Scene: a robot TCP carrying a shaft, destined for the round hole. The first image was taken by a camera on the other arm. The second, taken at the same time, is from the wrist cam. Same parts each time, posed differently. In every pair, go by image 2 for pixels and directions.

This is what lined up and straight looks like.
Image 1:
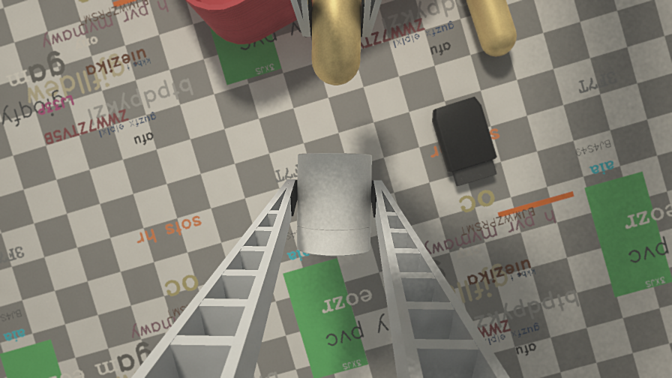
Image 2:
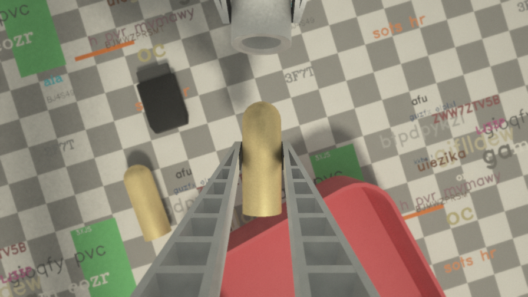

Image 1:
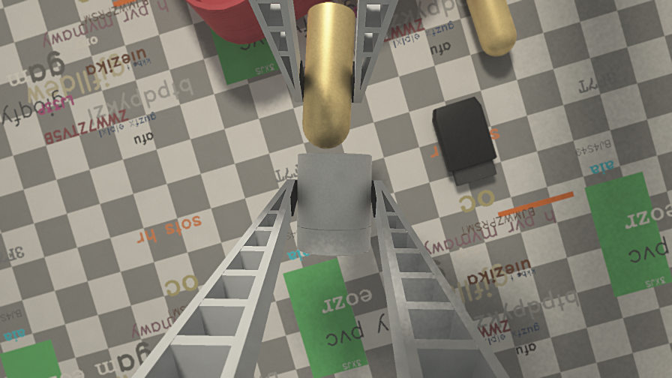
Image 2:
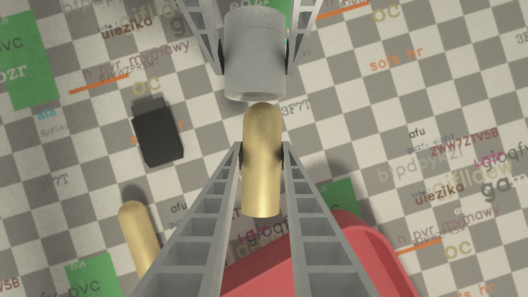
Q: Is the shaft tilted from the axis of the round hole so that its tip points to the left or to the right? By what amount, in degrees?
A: 1.7 degrees right

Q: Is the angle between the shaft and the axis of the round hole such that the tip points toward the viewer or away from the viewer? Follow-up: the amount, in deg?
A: 5.3 degrees toward
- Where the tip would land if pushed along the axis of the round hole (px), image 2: [263, 96]

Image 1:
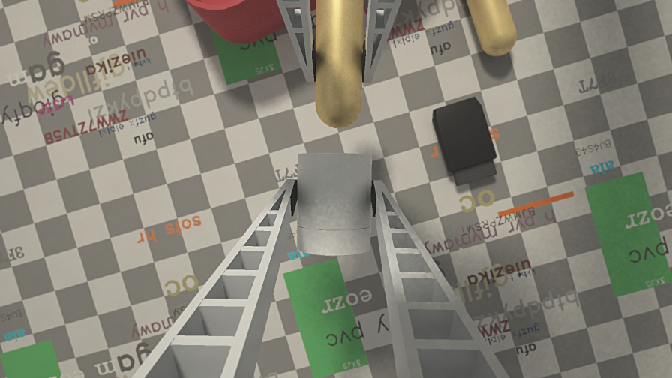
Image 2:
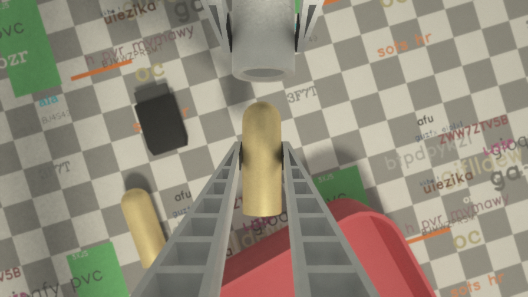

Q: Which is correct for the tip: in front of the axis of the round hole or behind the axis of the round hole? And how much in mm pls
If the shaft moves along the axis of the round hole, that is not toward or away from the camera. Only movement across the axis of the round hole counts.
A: 6 mm behind

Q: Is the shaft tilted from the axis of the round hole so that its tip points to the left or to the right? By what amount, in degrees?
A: 0.0 degrees

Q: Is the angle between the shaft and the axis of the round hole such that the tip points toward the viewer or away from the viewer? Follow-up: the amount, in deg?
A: 0.0 degrees
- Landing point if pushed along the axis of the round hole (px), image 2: [261, 78]

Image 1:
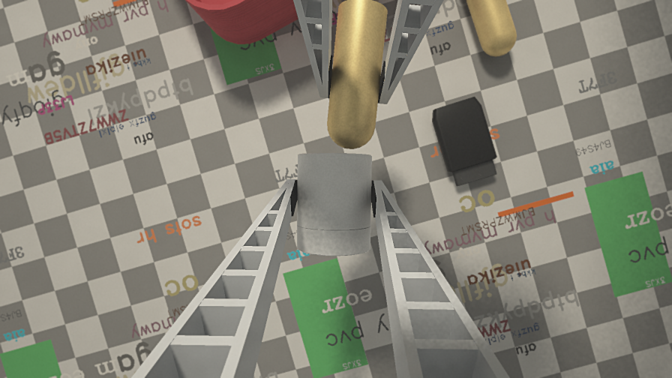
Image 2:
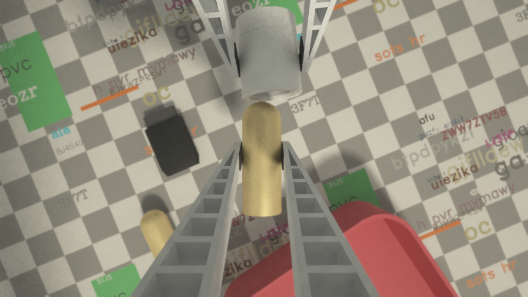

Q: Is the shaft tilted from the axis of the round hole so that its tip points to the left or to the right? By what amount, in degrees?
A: 5.1 degrees right

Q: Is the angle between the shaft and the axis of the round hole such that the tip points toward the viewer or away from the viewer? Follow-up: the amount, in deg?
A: 0.1 degrees toward
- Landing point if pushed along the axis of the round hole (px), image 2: [261, 96]

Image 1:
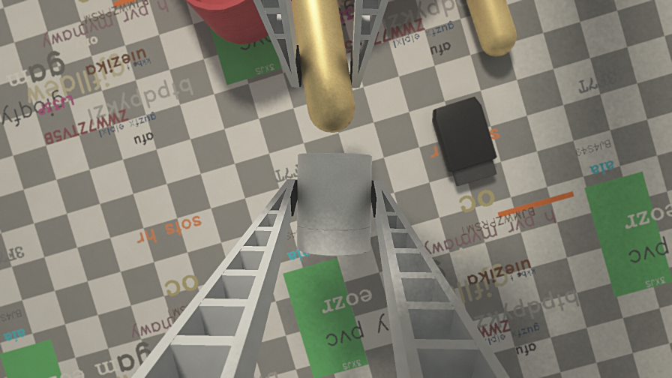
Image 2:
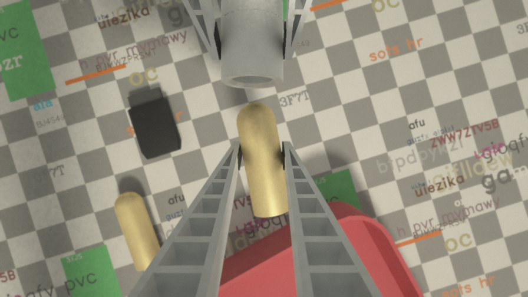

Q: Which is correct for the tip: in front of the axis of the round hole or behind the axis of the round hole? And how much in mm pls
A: 2 mm behind

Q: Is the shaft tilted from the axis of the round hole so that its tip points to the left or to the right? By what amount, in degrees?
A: 10.5 degrees left

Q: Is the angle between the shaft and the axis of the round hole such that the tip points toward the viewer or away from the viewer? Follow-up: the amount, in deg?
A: 4.7 degrees toward
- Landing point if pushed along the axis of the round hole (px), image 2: [252, 83]
